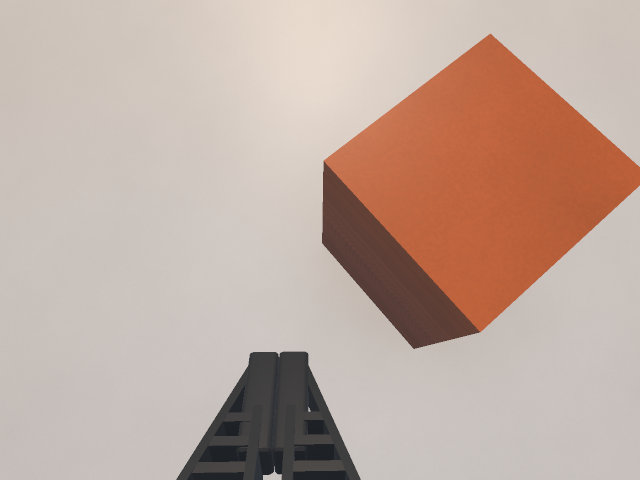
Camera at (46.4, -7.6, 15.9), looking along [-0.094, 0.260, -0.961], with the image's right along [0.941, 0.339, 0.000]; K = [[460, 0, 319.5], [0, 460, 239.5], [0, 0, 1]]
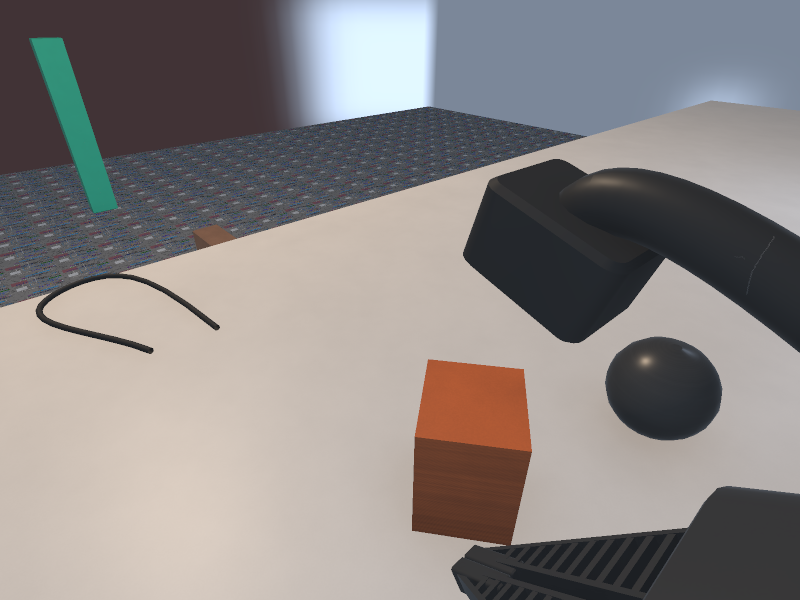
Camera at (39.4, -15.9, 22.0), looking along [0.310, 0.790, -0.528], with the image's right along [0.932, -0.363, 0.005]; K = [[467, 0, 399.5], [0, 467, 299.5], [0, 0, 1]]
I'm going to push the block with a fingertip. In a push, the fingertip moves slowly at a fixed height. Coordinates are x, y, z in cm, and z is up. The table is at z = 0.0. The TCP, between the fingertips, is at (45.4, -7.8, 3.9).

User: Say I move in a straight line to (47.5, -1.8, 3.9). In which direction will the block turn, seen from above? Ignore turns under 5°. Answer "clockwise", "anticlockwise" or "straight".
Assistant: clockwise

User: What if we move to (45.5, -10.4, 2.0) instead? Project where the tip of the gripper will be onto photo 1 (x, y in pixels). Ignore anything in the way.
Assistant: (255, 459)

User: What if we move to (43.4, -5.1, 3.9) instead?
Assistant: (245, 243)

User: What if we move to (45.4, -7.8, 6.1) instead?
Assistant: (271, 362)

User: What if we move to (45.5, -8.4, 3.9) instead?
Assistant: (274, 387)

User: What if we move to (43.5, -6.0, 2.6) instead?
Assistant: (244, 283)

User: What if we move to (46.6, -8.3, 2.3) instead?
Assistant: (318, 399)
